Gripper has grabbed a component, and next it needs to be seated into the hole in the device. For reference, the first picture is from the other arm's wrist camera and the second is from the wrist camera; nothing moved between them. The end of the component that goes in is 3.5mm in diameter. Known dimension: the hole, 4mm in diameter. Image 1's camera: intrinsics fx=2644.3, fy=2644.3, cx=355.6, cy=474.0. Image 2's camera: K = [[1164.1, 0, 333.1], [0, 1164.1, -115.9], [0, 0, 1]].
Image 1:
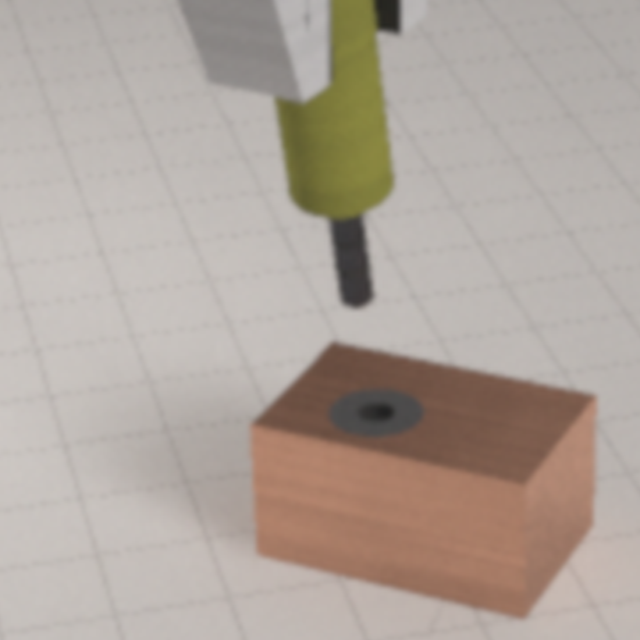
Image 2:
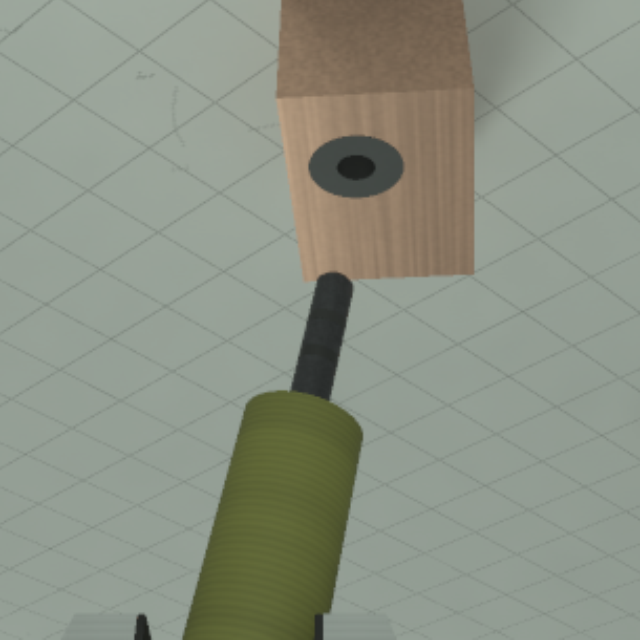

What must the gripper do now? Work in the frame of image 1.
Tilt the component's rear end 5° right and 11° to the far side, pivoting on its tip. Shift the component 0.0015 m right and 0.0015 m to the far side. Then slide it straight in.
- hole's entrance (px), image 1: (376, 412)
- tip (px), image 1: (357, 301)
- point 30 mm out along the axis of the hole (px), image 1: (368, 142)
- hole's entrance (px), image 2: (356, 167)
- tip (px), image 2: (336, 279)
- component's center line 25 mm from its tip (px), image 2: (271, 562)
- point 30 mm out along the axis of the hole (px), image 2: (361, 457)
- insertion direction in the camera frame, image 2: [0.00, -0.60, 0.80]
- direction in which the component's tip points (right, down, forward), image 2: [0.20, -0.61, 0.77]
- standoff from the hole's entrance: 0.0136 m
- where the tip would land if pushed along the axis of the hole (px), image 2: (336, 163)
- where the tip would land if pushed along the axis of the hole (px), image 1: (361, 420)
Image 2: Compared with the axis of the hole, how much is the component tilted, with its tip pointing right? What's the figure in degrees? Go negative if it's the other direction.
12
